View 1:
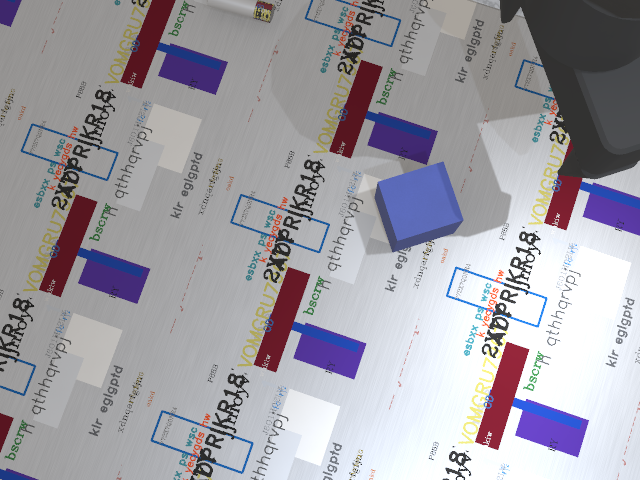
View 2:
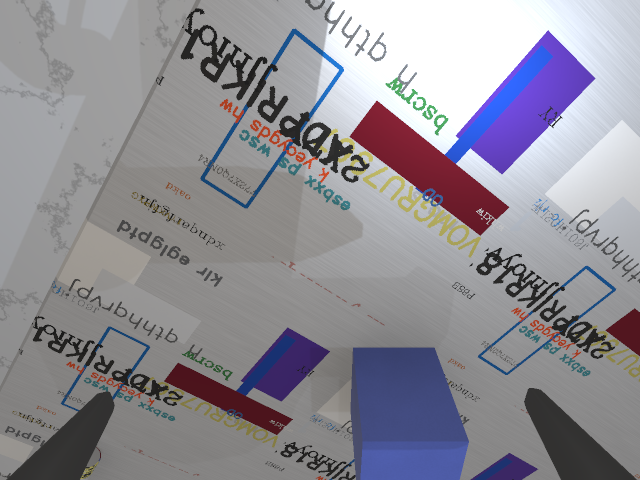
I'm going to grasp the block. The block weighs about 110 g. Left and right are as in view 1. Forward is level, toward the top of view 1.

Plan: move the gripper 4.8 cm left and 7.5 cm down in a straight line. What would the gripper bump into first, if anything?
Nothing
